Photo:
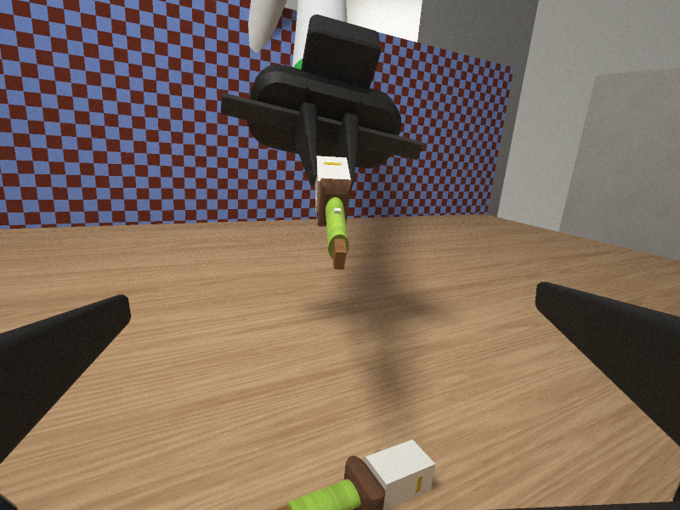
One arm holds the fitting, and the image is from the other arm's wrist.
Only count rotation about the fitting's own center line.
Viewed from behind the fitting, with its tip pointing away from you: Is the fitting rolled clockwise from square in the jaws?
Yes
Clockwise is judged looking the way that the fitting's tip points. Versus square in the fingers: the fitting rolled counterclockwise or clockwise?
Clockwise
